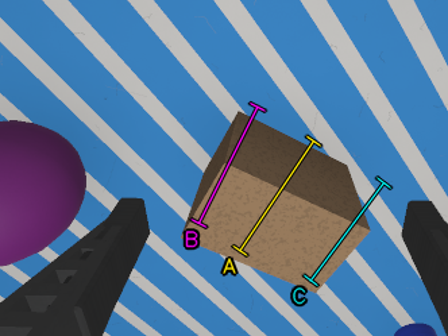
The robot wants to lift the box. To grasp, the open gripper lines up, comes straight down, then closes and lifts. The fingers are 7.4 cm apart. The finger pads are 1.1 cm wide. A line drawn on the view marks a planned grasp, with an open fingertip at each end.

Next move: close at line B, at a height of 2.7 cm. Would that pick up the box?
Yes
